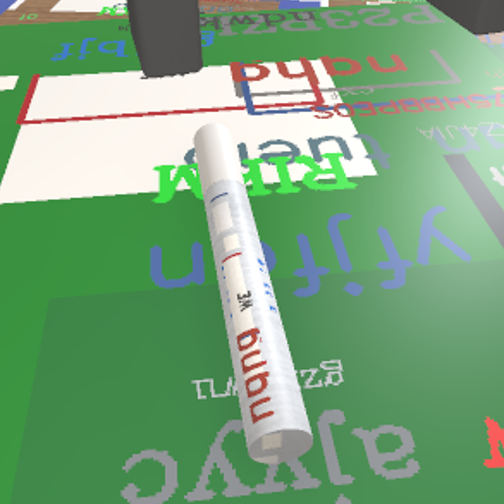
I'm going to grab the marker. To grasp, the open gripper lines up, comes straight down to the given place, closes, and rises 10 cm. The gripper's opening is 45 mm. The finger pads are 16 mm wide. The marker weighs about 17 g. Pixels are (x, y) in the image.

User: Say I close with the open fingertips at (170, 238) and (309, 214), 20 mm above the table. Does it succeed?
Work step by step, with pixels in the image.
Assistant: Way in: clear.
Between the pads: nothing. They close 4 mm short of it.
Answer: No
